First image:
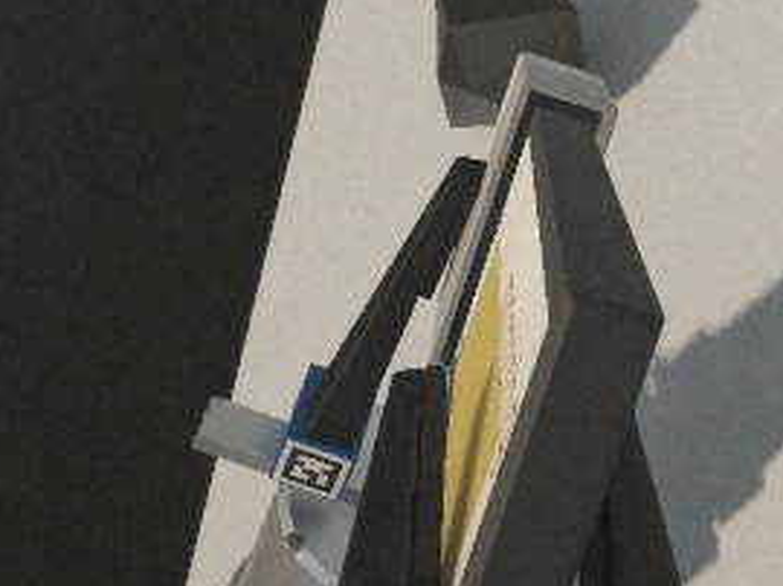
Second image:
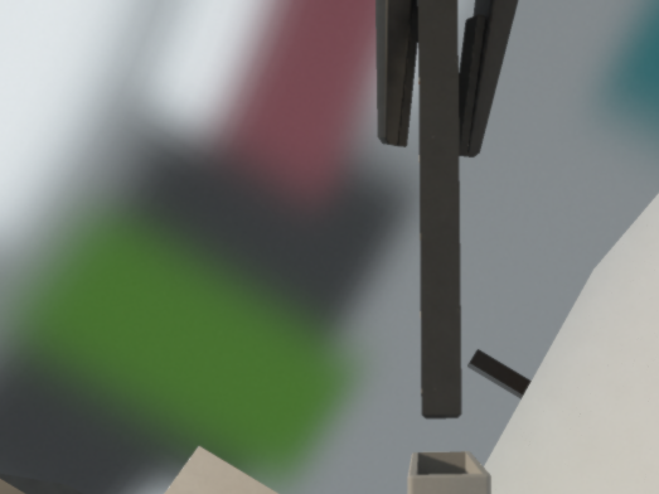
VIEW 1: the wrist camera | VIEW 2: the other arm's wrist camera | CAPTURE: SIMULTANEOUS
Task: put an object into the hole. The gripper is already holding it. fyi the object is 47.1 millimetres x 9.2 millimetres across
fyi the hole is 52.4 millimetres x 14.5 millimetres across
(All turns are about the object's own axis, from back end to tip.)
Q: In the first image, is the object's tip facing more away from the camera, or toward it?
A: away

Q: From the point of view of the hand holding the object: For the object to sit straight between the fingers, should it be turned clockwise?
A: no

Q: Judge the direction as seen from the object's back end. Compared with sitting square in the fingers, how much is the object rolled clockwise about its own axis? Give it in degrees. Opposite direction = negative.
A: 19
